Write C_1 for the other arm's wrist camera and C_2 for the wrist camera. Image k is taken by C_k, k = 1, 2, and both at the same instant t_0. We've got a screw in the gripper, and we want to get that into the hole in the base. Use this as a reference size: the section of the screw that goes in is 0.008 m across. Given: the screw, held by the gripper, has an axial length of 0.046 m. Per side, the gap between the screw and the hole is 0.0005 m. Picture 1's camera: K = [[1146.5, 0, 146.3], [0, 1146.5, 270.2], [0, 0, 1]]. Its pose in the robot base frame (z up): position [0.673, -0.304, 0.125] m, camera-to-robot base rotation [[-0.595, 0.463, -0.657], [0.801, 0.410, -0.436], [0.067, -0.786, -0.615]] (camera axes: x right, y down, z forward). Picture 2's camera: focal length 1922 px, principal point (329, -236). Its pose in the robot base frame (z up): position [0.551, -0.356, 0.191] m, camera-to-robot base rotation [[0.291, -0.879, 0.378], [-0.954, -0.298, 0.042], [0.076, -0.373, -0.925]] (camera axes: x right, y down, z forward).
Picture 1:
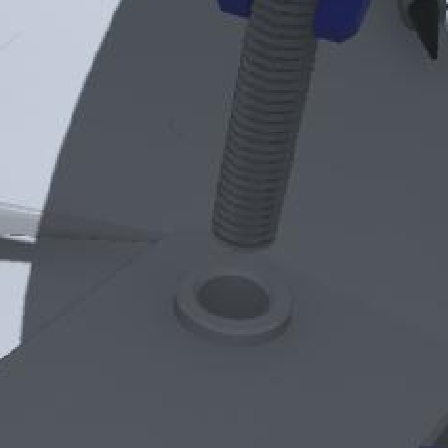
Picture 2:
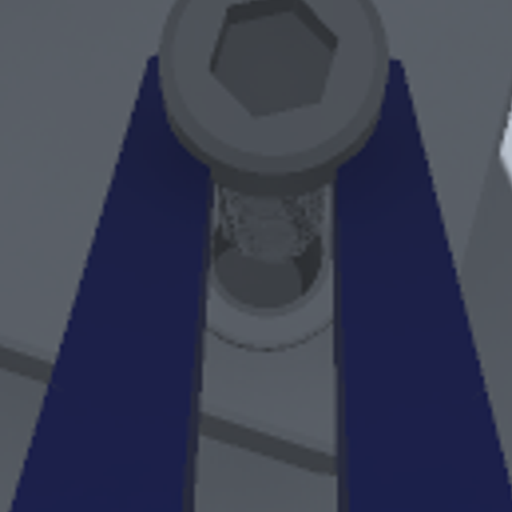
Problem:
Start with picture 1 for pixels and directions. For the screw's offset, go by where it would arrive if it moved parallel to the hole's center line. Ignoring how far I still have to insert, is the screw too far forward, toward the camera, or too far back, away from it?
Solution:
It's too far forward.
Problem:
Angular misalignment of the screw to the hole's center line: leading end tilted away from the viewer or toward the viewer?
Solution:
Away
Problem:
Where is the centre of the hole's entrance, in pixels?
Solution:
(234, 292)
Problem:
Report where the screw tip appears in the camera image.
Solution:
(242, 233)
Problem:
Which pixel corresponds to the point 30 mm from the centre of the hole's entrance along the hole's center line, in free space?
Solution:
(265, 81)
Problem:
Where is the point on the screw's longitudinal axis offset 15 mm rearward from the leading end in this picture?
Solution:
(263, 127)
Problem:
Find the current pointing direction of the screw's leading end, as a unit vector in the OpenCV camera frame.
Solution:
[-0.10, 0.76, 0.64]
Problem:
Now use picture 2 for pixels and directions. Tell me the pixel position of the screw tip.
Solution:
(270, 210)
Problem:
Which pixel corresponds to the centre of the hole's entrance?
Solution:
(267, 249)
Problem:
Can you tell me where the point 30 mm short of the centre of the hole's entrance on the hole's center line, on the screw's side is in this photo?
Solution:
(288, 184)
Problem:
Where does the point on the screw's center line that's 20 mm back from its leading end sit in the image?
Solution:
(272, 154)
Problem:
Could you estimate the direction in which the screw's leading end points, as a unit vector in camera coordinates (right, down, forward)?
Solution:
[-0.03, 0.39, 0.92]
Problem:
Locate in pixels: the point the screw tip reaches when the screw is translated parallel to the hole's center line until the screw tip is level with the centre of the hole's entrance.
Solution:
(264, 231)
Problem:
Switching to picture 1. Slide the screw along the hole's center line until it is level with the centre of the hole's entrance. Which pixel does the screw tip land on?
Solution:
(233, 299)
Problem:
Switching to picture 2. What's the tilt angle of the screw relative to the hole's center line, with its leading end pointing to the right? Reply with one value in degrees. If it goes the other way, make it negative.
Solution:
3
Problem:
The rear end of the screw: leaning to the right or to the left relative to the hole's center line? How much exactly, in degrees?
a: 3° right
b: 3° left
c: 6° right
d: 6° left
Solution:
b
